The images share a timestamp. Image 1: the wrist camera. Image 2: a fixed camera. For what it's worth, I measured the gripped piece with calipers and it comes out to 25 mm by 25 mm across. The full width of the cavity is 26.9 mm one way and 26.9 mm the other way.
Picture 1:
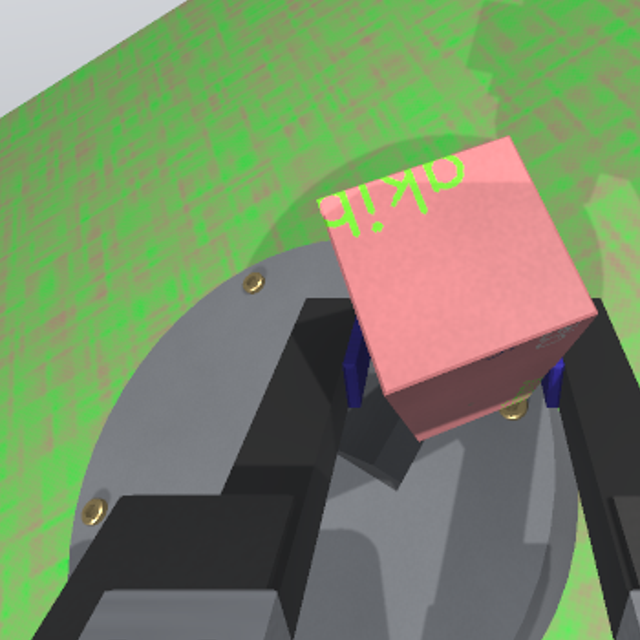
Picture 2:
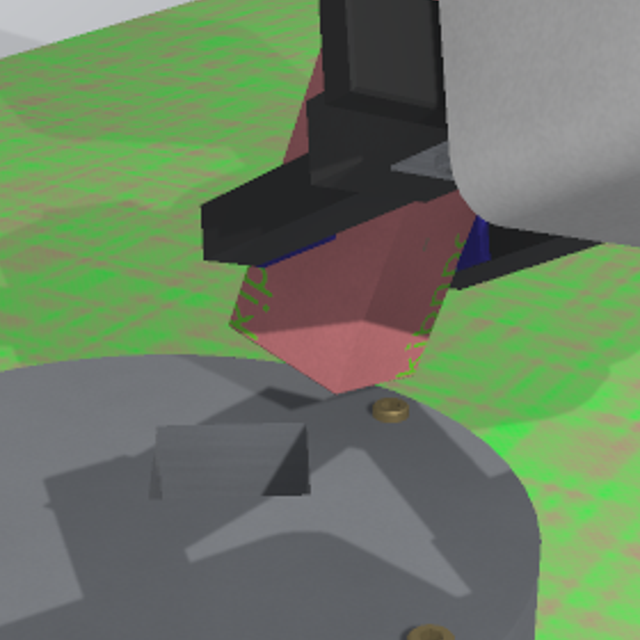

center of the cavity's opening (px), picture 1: (382, 414)
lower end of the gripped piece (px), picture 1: (452, 366)
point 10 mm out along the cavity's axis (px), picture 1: (364, 402)
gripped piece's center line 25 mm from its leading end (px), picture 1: (452, 337)
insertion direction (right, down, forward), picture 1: [0.30, 0.45, 0.84]
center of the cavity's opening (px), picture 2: (230, 459)
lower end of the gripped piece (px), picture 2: (322, 352)
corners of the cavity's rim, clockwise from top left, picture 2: (157, 425), (306, 422), (310, 495), (147, 499)
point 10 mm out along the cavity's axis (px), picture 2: (228, 407)
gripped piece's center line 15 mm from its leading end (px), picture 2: (350, 276)
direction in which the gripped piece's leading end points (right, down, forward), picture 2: [-0.34, 0.84, 0.43]
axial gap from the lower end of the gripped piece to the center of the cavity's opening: 13 mm
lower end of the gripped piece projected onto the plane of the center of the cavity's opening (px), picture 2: (323, 415)
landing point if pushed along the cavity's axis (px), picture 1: (468, 384)
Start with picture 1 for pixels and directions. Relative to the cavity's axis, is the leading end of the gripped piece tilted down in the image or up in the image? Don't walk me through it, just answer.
up
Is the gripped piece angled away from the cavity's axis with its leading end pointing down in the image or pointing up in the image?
up
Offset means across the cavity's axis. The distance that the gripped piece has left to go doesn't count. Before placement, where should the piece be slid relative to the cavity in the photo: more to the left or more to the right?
It should be slid more to the left.
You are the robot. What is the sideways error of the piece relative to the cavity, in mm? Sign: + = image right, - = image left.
+22 mm
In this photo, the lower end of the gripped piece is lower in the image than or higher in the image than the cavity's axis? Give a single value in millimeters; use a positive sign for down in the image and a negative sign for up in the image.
-5
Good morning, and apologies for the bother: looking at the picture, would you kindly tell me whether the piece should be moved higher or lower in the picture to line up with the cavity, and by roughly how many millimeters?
Lower, by 5 mm
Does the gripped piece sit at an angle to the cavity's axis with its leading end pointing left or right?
left
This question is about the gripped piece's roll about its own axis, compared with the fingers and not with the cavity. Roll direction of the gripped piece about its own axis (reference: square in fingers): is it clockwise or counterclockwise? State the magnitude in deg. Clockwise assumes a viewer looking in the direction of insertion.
21° counterclockwise
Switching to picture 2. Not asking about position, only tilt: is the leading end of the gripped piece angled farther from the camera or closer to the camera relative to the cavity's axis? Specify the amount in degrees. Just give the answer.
1° closer
